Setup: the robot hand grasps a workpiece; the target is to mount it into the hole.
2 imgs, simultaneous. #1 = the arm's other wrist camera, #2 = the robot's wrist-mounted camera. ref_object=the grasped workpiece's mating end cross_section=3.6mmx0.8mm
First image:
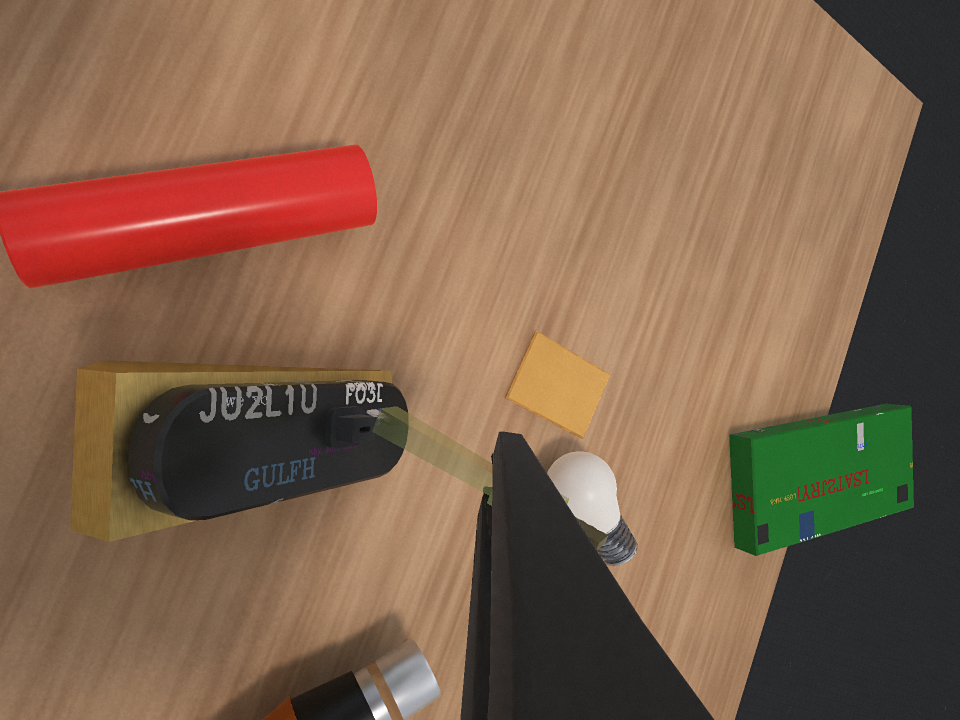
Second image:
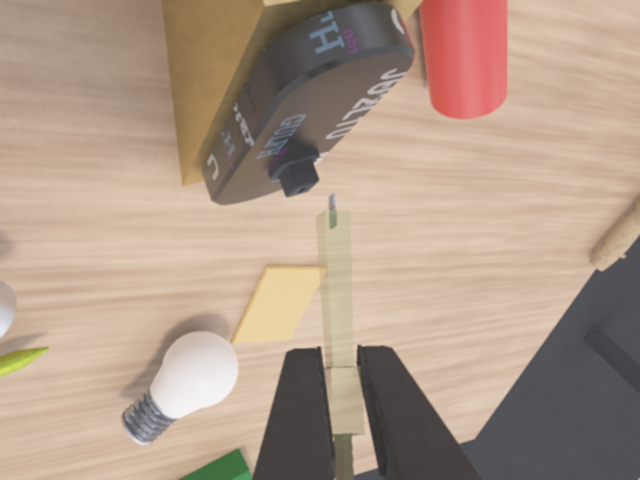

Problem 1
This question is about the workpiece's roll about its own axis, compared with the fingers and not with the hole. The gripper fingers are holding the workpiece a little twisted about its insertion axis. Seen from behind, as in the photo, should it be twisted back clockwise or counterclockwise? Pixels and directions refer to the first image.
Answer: Counterclockwise

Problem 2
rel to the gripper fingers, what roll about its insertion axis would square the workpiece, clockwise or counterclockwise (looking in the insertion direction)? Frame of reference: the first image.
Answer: counterclockwise

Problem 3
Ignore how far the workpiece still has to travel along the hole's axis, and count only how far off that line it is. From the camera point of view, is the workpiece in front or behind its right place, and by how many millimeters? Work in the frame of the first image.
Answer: In front, 3.4 mm

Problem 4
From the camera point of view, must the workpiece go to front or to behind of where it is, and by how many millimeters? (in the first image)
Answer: To behind, 3.4 mm

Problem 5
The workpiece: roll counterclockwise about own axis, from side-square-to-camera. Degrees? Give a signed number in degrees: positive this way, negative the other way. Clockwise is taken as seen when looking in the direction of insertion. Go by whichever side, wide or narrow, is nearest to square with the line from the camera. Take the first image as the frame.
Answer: 22

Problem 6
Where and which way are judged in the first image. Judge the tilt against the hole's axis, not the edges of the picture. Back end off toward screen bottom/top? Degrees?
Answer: Toward screen bottom, 19°

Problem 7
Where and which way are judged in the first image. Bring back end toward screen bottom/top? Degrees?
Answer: Toward screen top, 19°
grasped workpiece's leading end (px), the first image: (371, 411)
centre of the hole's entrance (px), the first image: (365, 429)
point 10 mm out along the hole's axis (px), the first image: (398, 433)
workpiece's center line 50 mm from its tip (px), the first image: (547, 512)
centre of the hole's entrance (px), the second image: (302, 189)
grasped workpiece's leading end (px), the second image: (331, 195)
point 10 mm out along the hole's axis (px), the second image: (318, 230)
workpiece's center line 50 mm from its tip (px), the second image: (342, 424)
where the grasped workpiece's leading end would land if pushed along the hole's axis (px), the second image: (326, 180)
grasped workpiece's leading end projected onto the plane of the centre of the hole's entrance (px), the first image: (359, 409)

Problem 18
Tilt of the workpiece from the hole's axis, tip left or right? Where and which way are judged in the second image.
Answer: right

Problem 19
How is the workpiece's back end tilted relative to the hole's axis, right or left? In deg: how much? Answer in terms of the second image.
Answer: left, 18 degrees
